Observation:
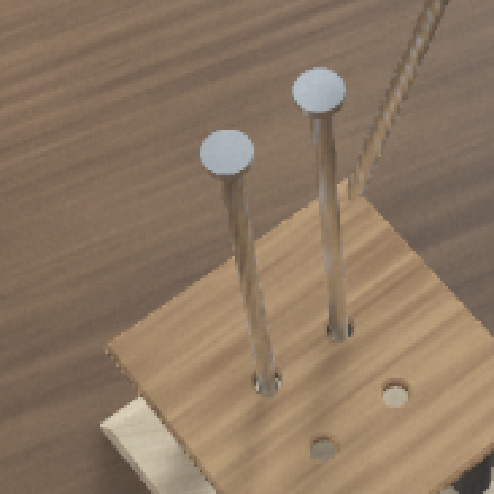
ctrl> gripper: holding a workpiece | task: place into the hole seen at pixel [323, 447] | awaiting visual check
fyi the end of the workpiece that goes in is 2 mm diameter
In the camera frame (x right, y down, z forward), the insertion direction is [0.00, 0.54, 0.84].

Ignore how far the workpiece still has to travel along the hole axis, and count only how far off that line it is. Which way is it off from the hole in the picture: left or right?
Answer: Right

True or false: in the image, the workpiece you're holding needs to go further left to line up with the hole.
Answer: True

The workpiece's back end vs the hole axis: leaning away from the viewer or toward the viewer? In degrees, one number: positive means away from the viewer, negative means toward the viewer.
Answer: -2

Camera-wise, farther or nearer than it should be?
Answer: Farther

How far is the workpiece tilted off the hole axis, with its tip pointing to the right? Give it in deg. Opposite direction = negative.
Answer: -14

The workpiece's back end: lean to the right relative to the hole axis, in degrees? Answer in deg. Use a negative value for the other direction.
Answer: 14

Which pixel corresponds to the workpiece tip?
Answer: x=350, y=200

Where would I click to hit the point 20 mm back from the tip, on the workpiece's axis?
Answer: x=393, y=100

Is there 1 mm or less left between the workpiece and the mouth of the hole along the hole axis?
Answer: no

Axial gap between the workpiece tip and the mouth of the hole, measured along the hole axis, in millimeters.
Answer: 7.2 mm

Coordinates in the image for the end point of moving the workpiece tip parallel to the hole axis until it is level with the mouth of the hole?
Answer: x=352, y=232

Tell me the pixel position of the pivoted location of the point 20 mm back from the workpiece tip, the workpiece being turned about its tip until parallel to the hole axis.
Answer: x=343, y=96
